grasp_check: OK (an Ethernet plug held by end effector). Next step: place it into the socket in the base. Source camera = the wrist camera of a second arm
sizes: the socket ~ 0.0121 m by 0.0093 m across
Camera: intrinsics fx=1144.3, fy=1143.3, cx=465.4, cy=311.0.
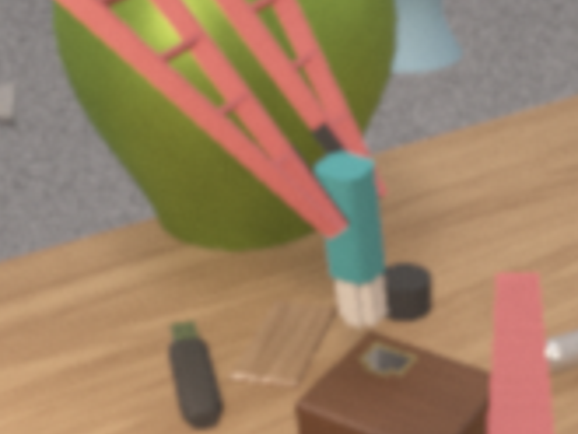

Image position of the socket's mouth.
(388,359)

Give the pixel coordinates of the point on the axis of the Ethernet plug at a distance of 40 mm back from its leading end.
(348,194)

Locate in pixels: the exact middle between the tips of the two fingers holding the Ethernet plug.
(359,215)

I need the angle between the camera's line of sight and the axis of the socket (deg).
51 deg

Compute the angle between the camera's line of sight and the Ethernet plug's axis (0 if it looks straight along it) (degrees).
54 deg

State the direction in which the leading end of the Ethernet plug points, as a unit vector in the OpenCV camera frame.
[0.05, 0.80, 0.59]

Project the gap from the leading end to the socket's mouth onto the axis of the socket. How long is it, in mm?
13 mm

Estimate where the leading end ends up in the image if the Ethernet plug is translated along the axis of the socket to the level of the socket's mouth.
(367,351)

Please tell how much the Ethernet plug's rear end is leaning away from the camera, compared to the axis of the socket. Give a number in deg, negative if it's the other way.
1

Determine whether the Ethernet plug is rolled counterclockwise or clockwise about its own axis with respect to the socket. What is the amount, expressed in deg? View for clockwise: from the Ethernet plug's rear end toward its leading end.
Unclear from this view: probably between 17 deg clockwise and 16 deg counterclockwise. I'd look again from closer, or from another side.

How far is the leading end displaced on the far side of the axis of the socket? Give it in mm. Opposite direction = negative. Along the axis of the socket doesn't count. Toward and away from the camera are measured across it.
4

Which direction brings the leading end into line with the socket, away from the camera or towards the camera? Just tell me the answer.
towards
